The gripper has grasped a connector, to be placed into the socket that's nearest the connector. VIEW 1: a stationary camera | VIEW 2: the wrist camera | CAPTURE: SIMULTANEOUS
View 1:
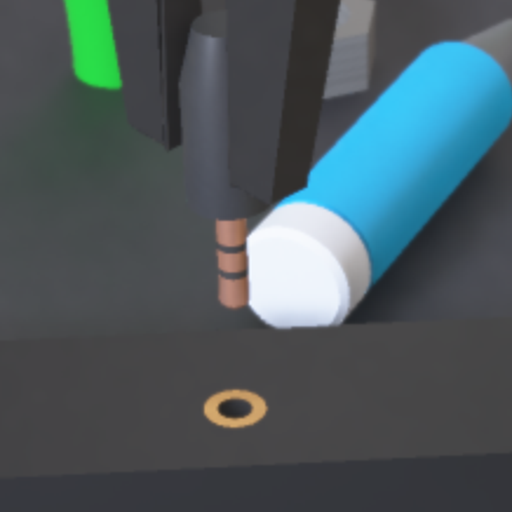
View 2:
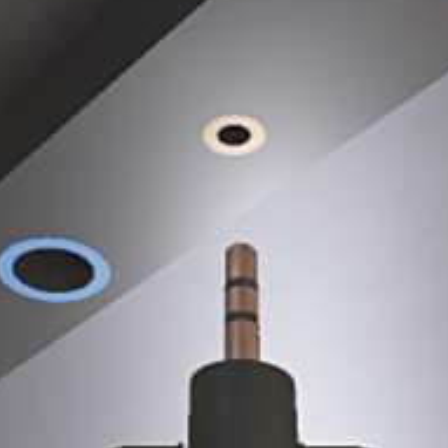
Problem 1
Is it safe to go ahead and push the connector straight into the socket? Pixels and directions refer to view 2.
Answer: Yes. It's lined up and straight, so guide it straight in.
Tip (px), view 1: [235, 302]
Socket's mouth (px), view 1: [235, 408]
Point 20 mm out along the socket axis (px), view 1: [232, 267]
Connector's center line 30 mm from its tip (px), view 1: [223, 71]
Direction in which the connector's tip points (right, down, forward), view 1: [0.03, 0.84, 0.54]
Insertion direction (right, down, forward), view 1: [0.01, 0.83, 0.56]
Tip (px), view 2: [241, 248]
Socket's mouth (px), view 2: [233, 135]
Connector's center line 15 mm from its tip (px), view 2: [242, 395]
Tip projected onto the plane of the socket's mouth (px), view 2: [235, 134]
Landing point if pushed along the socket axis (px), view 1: [237, 408]

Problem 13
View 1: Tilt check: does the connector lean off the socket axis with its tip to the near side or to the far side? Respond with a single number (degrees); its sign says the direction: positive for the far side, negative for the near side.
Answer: -1.3
